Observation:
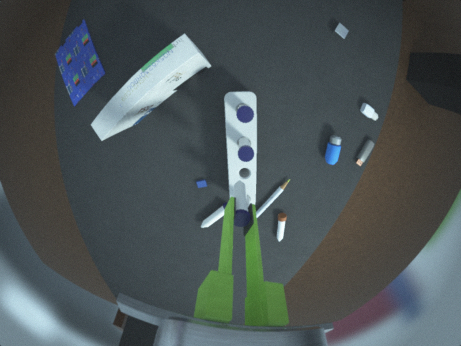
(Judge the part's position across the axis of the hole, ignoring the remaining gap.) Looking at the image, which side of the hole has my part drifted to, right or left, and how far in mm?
Left, 7.4 mm
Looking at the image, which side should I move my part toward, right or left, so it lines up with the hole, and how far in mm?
Right, 7.4 mm
